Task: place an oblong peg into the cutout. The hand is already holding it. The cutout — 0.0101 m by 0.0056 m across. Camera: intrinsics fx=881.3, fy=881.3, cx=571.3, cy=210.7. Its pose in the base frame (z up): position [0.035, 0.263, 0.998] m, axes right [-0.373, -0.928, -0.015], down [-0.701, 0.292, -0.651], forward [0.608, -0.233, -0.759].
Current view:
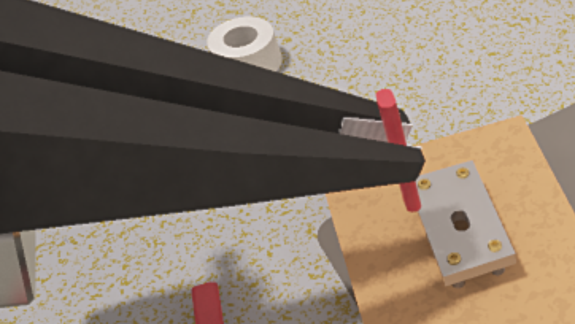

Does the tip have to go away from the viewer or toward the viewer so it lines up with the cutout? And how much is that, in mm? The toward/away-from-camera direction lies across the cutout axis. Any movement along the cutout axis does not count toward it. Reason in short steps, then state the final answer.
Tip at (412, 202), cutout at (460, 220)
Gap along the axis ≈ 19.9 mm
Pushed straight in, it lands at (420, 240)
Its miss has a component of 11.9 px toward the viewer
Scale that way ≈ 2.17 px/mm
Offset = 11.9 / 2.17 = 5.5 mm
Answer: away, 5.5 mm

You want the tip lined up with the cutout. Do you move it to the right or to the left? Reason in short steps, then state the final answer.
Tip at (412, 202), cutout at (460, 220)
Gap along the axis ≈ 19.9 mm
Pushed straight in, it lands at (420, 240)
Its miss has a component of 42.5 px to the left
Scale that way ≈ 2.87 px/mm
Offset = 42.5 / 2.87 = 14.8 mm
Answer: right

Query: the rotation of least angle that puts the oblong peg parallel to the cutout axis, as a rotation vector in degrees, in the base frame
[0, -6, 0]

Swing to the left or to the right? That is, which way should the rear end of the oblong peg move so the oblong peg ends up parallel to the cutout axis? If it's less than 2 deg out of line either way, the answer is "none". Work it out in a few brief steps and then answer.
Tip at (412, 202)
30 mm back along its center line: (394, 132)
If it were straight, that would be at (397, 138)
The difference has a component of 1.9 px to the left
At about 3.31 px/mm, that's 1.9 / 3.31 = 0.6 mm
Its rear end leans asin(0.6 / 30) = 1° that way, so its tip points to the right
Answer: none

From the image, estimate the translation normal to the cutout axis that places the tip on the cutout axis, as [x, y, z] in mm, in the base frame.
[3.4, -15.4, 0.0]

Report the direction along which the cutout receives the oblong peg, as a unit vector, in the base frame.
[0.00, 0.00, -1.00]

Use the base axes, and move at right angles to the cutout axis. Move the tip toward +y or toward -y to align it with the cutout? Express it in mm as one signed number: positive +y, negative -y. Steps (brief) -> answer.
Move to the right ≈ 14.8 mm, along [-0.14, -0.99, 0.00]
Move away from the viewer ≈ 5.5 mm, along [0.99, -0.14, 0.00]
y: 14.8 × -0.99 + 5.5 × -0.14 = -15.4 mm
Answer: -15.4

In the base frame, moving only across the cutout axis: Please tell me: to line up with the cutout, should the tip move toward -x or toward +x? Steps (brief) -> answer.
Move to the right ≈ 14.8 mm, along [-0.14, -0.99, 0.00]
Move away from the viewer ≈ 5.5 mm, along [0.99, -0.14, 0.00]
x: 14.8 × -0.14 + 5.5 × 0.99 = 3.4 mm
Answer: +x

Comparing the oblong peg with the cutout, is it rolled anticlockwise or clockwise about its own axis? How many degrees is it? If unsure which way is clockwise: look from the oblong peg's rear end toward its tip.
0 deg

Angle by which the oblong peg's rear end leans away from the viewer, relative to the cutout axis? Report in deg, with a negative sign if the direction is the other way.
5

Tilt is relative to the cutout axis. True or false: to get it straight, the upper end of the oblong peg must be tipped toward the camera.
True

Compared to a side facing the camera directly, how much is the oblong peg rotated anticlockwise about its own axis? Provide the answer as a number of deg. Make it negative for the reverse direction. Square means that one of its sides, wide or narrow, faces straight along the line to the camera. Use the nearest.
5
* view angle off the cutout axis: 41 deg
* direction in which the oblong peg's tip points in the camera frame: [0.06, 0.71, 0.70]
